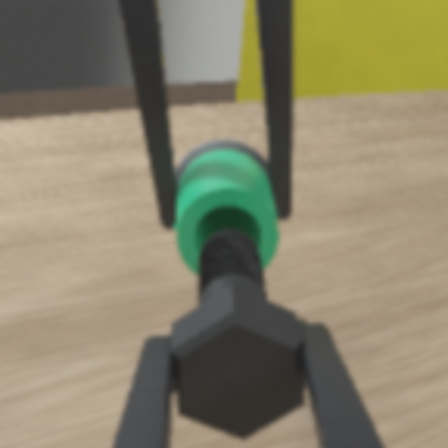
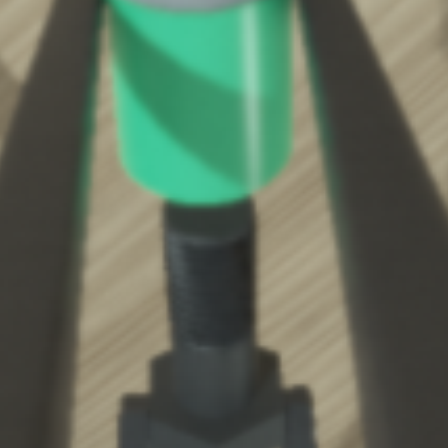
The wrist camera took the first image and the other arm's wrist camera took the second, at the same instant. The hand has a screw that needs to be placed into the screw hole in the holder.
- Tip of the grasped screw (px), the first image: (229, 258)
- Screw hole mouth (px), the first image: (227, 237)
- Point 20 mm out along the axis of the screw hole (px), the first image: (231, 279)
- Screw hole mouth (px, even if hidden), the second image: (206, 143)
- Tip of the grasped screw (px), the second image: (208, 208)
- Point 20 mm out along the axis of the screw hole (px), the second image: (210, 261)
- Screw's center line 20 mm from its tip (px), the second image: (212, 315)
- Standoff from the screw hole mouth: 10.6 mm
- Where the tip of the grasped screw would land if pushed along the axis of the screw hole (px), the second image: (206, 143)
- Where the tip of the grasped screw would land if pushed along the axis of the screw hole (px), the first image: (227, 237)

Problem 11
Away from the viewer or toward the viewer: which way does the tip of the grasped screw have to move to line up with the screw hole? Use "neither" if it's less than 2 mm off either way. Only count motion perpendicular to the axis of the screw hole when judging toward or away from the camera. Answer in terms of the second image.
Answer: neither

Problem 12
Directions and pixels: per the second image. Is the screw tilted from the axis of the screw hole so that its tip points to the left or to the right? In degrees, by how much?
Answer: 0.0 deg
